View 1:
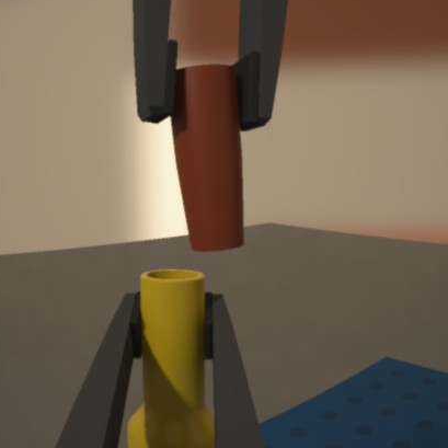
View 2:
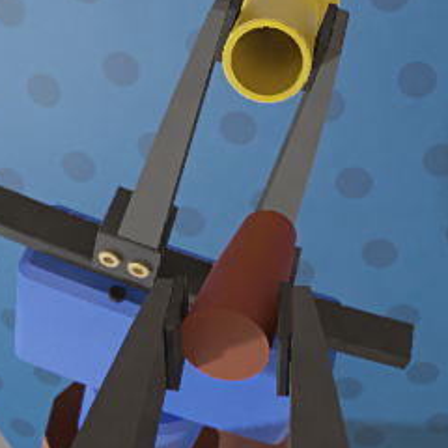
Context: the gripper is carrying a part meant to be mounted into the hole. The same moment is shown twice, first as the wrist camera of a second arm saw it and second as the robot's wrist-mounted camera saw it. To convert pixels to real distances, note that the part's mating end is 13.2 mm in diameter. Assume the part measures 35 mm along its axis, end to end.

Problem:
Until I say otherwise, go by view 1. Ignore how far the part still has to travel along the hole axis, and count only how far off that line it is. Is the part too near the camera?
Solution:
Yes
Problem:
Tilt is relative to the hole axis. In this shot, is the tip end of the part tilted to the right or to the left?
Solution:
It's tilted to the right.
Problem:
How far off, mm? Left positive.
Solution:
-10 mm
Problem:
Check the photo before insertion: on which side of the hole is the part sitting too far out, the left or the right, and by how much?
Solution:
The right, 10 mm
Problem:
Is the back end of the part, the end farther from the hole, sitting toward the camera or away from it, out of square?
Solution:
Toward the camera
